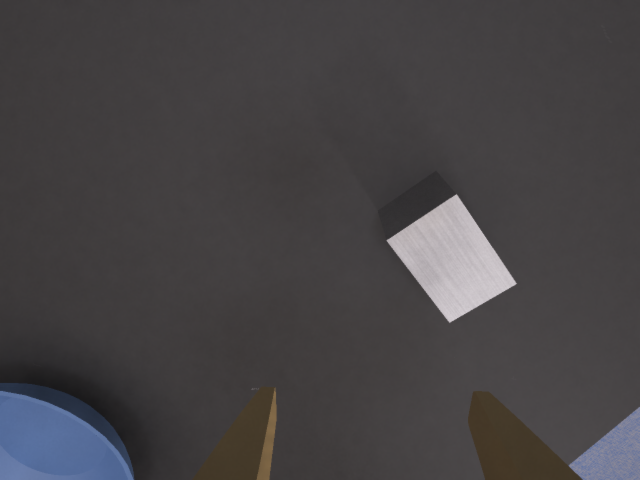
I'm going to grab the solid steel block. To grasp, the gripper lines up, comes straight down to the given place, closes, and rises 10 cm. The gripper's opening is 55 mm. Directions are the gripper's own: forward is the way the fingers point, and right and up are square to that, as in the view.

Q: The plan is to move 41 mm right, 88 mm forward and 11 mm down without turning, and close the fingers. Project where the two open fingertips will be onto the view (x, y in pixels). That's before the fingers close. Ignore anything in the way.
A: (384, 285) and (500, 287)

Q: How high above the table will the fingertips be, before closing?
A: 23 mm

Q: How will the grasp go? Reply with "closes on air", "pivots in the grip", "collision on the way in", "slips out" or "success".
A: slips out

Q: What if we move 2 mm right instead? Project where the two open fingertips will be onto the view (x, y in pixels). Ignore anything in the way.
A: (282, 401) and (477, 405)

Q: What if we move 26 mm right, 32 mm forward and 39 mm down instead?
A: (355, 418) and (498, 421)

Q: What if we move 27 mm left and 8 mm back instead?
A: (173, 421) and (378, 426)
